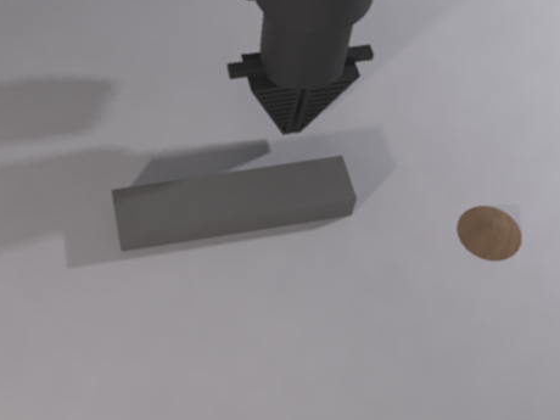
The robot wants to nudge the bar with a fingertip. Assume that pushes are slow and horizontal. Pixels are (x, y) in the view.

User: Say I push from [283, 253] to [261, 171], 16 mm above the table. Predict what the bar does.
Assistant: It slides, and turns counterclockwise by about 30° (seen from above).
